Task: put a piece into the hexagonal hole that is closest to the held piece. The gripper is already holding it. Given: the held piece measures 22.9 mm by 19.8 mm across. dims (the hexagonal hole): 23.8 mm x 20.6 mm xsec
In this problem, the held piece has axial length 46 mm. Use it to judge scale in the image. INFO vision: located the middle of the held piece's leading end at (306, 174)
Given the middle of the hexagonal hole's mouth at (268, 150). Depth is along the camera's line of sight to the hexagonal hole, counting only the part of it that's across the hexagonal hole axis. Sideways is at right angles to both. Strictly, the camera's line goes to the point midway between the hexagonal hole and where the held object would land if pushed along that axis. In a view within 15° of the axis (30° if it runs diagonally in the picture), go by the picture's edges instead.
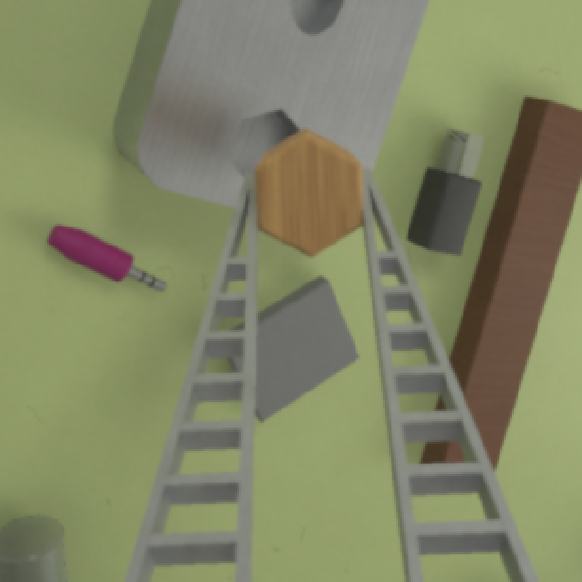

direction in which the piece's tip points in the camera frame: [-0.01, -0.08, 1.00]
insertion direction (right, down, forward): [-0.44, -0.20, 0.88]
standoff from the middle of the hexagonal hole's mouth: 2.85 cm
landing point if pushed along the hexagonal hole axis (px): (260, 152)
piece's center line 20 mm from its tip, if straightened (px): (346, 193)

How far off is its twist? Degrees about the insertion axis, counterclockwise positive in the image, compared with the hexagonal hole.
+20

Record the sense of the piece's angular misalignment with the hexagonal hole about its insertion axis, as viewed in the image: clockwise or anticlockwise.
anticlockwise

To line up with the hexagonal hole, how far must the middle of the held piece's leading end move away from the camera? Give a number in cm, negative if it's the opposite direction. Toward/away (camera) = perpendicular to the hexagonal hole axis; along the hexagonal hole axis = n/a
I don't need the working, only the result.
+0.19

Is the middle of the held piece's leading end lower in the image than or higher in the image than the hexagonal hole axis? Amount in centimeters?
lower, 0.16 cm

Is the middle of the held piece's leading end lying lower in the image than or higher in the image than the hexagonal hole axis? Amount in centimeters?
lower, 0.16 cm

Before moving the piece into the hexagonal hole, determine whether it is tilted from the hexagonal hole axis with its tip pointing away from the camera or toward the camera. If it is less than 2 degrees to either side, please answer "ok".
away

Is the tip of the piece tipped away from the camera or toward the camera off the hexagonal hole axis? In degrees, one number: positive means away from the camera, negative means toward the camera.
+26
